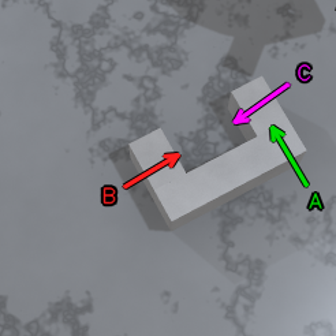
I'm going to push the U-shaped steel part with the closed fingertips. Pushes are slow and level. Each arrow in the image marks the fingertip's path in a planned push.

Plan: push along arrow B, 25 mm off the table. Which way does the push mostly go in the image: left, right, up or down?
right

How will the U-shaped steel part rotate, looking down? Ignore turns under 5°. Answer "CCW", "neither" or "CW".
CW
